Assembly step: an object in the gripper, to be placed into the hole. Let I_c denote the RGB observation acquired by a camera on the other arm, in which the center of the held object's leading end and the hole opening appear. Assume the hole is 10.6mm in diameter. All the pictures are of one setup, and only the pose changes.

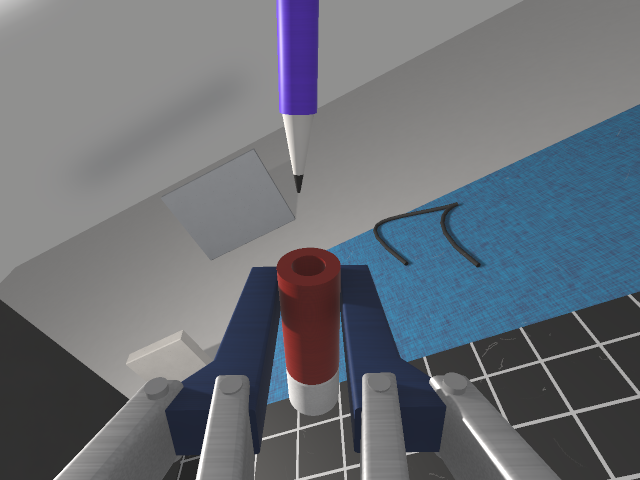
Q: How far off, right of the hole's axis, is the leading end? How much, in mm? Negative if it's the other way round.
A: -2
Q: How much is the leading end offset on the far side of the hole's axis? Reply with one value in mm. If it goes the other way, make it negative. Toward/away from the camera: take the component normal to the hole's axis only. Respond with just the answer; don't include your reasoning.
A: 5
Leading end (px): x=298, y=192
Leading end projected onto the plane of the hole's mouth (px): x=302, y=256
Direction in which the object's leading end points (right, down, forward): [-0.01, 0.89, 0.45]

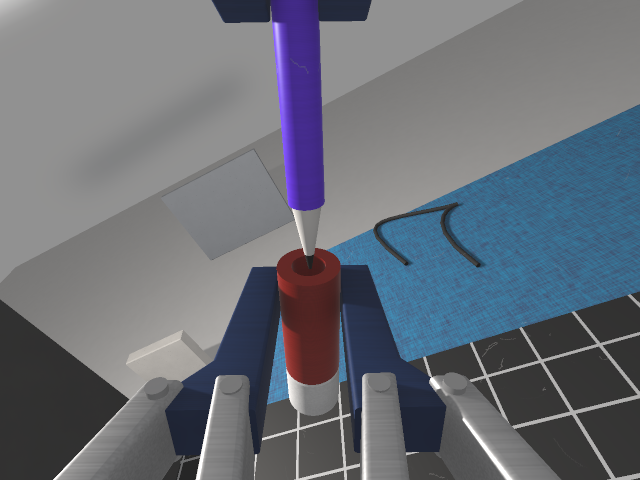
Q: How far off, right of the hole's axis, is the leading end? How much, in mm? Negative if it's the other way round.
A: 0
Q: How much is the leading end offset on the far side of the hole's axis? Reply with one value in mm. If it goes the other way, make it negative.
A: -3
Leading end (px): x=310, y=268
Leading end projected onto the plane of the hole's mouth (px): x=310, y=271
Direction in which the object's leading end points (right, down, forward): [0.04, 0.85, 0.53]

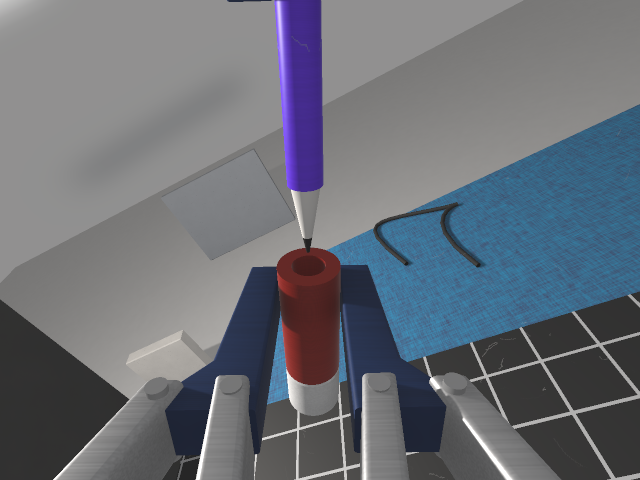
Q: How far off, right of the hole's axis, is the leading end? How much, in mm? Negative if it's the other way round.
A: 0
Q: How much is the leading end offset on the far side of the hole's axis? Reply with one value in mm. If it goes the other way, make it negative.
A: 0
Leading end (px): x=308, y=251
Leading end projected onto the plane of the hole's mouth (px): x=308, y=265
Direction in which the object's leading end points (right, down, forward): [0.02, 0.85, 0.53]

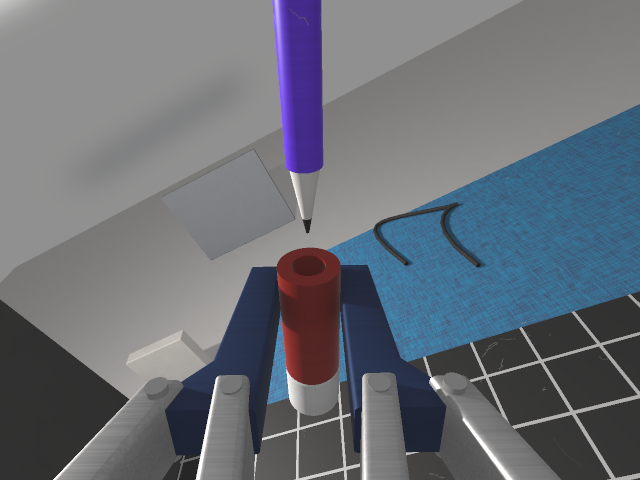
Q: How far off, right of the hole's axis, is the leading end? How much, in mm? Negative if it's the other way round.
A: 0
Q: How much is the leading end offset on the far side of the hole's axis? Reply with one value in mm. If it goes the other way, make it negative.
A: 2
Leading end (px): x=307, y=232
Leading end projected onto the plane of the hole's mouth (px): x=308, y=262
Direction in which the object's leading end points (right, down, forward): [0.03, 0.79, 0.61]

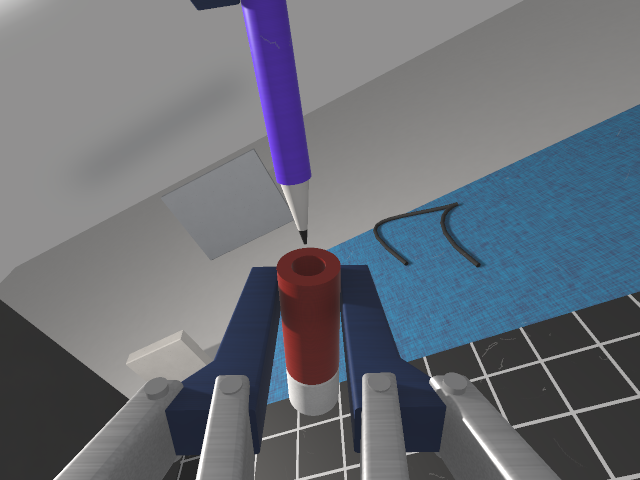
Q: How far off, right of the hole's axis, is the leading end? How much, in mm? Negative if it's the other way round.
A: -1
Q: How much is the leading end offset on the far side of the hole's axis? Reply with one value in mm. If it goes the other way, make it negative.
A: 4
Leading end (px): x=305, y=243
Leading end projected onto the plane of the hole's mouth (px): x=306, y=258
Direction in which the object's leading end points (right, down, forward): [0.13, 0.84, 0.53]

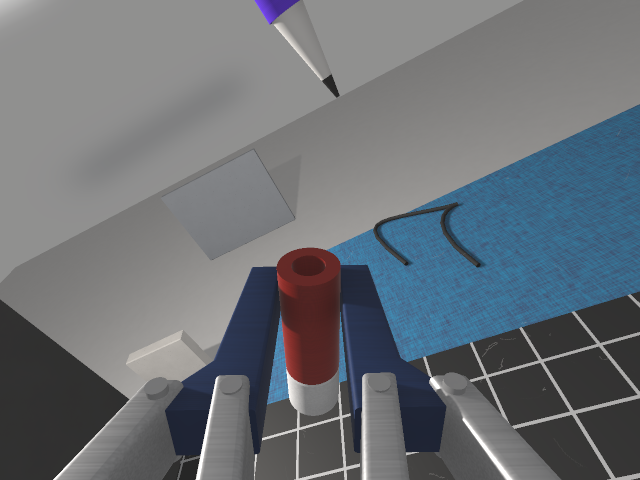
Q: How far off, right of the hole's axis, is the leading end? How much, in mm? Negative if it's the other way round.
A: 9
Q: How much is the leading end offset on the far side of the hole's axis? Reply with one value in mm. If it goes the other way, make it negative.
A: 5
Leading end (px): x=338, y=96
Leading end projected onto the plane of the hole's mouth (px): x=336, y=254
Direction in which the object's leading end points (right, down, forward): [0.55, 0.73, 0.41]

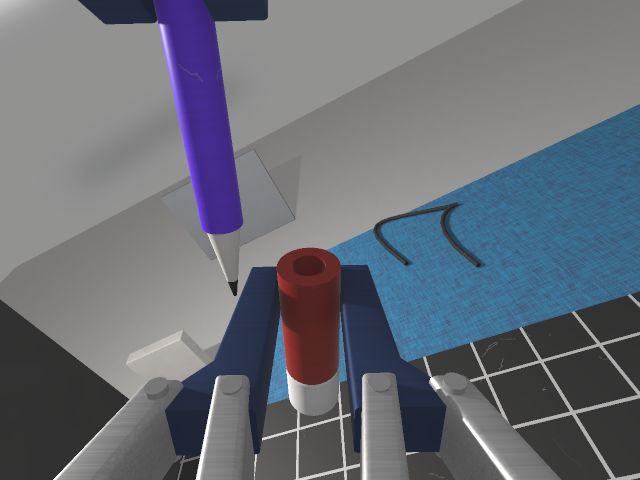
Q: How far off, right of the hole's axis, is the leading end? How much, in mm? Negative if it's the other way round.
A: -22
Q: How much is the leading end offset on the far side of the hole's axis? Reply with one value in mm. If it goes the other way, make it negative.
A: -12
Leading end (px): x=235, y=294
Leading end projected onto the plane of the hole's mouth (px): x=236, y=300
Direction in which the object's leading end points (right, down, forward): [0.02, 0.85, 0.53]

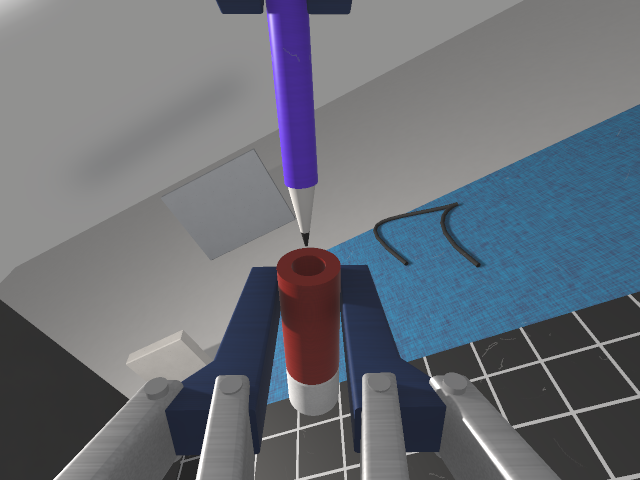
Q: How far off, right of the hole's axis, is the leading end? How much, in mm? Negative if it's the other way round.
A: 0
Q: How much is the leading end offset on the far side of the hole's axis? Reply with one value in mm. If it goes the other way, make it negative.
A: 8
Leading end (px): x=306, y=245
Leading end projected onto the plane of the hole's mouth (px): x=306, y=250
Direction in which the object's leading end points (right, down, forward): [0.06, 0.86, 0.51]
